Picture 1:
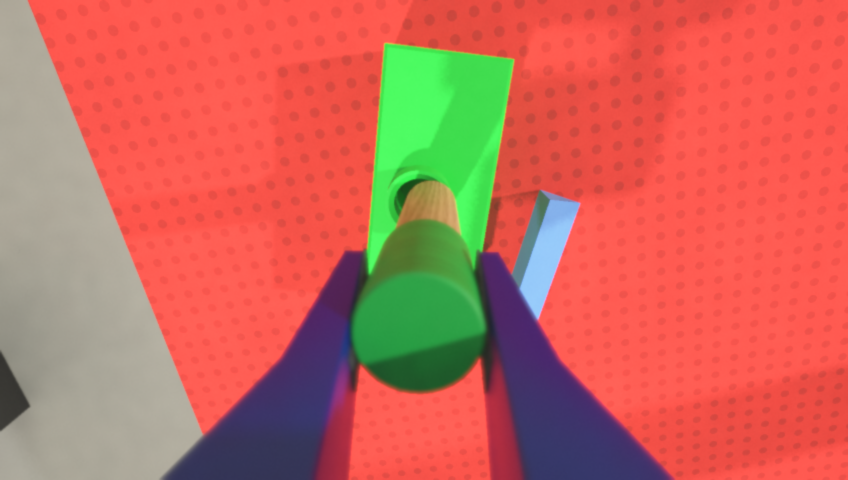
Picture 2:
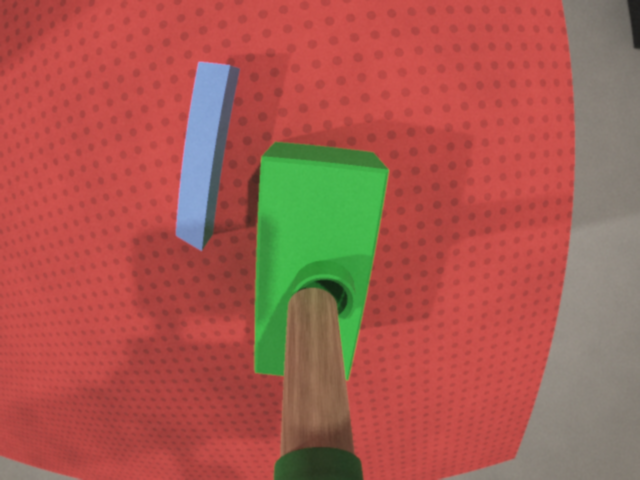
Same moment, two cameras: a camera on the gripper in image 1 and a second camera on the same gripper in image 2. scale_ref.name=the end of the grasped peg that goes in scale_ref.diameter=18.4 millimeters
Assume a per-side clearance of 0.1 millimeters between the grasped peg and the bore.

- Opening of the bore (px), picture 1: [418, 204]
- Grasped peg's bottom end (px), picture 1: [430, 206]
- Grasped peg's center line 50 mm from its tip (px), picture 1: [426, 244]
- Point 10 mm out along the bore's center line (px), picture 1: [418, 211]
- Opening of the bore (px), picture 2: [323, 303]
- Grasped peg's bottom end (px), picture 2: [312, 308]
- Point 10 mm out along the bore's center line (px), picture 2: [324, 318]
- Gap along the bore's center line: 3.1 mm
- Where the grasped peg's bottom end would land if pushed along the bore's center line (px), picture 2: [312, 303]
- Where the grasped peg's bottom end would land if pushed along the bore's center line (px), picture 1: [430, 203]

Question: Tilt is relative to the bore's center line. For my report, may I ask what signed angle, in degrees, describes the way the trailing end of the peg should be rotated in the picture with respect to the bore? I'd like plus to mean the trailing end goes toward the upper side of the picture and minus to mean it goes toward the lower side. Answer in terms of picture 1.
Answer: -3°

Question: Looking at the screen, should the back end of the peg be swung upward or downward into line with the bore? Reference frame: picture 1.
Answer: downward

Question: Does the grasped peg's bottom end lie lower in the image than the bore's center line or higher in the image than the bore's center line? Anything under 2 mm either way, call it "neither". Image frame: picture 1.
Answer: neither

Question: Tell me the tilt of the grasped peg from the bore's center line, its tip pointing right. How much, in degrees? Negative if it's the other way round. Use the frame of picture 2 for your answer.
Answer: -2

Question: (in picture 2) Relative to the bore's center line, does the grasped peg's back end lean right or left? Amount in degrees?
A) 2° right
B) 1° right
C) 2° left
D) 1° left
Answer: A
